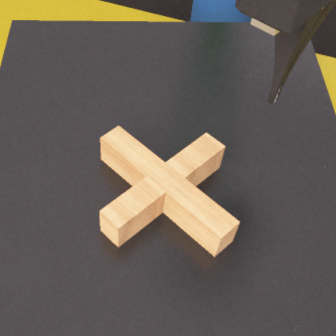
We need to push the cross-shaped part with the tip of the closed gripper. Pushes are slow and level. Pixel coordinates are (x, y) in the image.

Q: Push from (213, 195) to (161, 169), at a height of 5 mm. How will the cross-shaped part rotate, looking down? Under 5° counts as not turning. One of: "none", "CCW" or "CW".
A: CCW
